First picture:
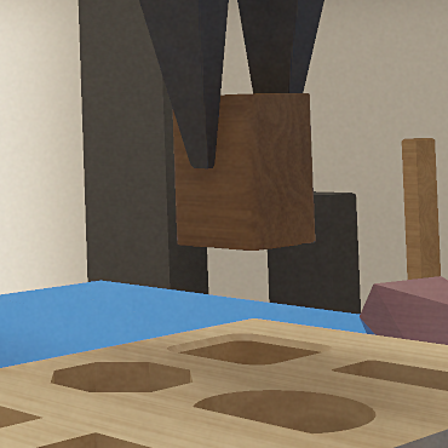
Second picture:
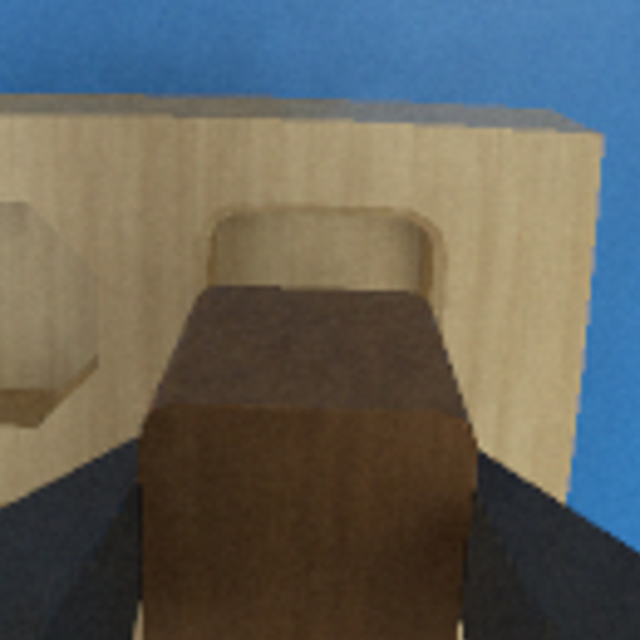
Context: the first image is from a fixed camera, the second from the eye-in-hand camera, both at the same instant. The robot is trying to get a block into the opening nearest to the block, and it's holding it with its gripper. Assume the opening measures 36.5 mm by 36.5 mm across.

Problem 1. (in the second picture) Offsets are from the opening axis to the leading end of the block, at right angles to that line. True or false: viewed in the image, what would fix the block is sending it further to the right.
True
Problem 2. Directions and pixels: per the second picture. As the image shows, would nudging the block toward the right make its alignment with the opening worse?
No
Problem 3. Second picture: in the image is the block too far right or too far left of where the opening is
too far left
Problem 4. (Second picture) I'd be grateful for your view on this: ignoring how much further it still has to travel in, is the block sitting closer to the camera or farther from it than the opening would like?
farther
